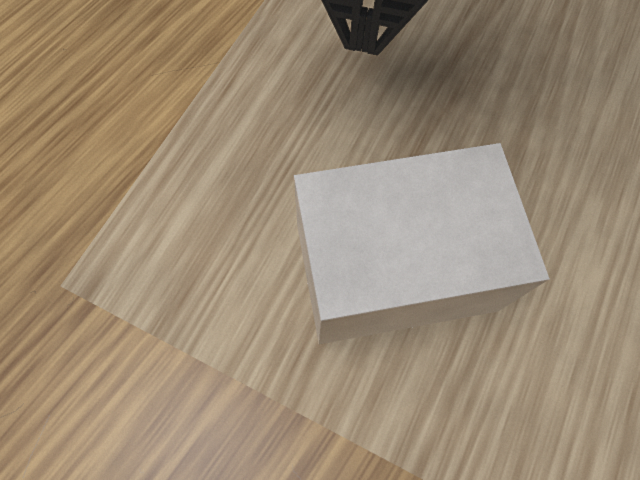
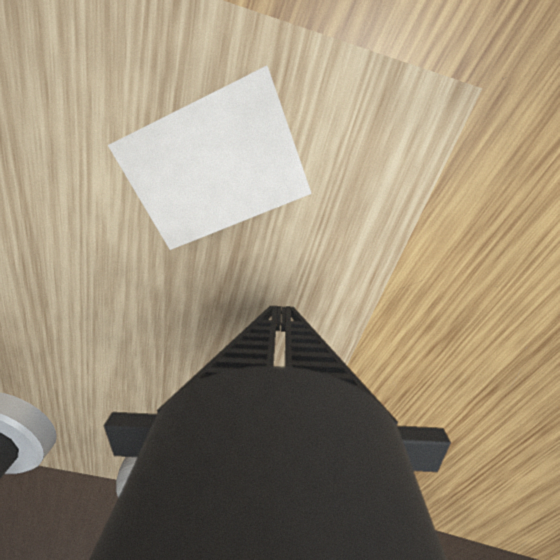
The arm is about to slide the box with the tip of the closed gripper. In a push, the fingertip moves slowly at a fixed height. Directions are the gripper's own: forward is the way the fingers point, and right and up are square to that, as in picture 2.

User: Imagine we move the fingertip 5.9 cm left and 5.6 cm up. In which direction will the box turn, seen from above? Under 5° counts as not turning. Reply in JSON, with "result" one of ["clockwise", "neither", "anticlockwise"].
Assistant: {"result": "clockwise"}

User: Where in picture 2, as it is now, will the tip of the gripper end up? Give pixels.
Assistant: (165, 205)

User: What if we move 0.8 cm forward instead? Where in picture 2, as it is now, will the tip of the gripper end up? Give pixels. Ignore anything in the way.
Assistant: (281, 302)

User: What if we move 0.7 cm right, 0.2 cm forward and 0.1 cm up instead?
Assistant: (293, 306)
